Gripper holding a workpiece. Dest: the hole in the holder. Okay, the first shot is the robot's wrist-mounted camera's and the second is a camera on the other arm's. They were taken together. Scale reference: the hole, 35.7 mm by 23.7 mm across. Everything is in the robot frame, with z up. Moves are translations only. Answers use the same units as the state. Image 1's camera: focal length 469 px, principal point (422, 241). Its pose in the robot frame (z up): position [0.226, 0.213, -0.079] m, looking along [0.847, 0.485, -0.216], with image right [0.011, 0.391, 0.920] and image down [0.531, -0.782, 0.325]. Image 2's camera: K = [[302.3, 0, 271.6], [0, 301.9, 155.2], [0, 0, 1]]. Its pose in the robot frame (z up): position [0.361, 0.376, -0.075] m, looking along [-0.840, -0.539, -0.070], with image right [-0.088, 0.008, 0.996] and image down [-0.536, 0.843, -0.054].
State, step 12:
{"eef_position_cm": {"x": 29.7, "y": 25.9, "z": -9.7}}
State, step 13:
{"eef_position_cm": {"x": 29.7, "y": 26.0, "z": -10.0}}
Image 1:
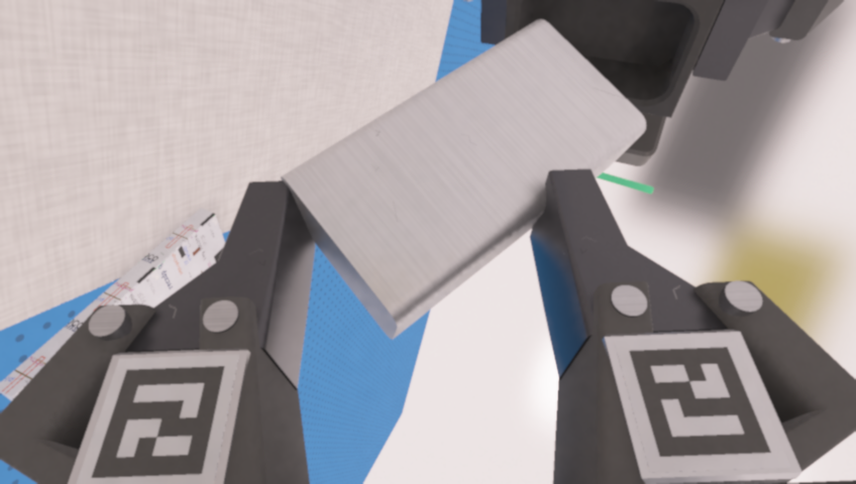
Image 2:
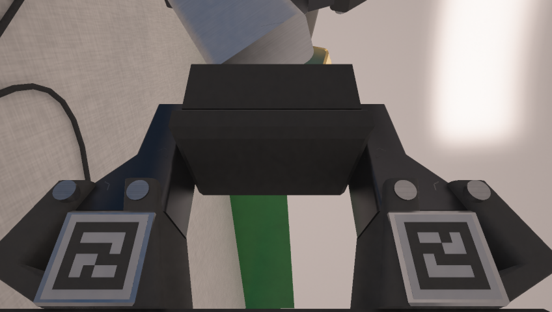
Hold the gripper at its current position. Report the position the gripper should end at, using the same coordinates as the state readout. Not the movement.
{"x": 29.7, "y": 26.0, "z": -10.0}
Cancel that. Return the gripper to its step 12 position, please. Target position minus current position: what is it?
{"x": 0.0, "y": -0.1, "z": 0.3}
